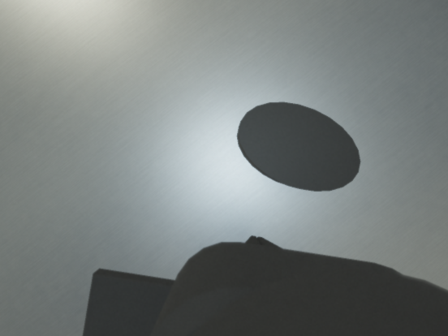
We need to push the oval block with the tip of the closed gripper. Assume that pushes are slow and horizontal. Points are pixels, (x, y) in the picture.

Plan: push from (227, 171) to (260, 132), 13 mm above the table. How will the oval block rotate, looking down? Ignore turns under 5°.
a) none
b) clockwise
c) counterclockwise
b
